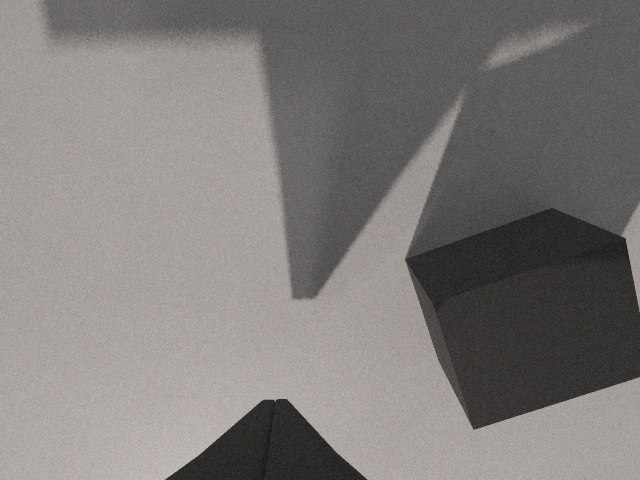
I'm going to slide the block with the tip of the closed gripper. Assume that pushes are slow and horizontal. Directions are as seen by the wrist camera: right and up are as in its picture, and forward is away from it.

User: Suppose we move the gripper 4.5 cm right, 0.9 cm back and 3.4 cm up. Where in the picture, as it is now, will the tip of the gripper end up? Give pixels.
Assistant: (478, 267)

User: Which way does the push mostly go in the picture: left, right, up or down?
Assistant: right

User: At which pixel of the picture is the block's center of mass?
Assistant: (515, 310)

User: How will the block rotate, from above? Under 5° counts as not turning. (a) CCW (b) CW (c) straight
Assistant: b
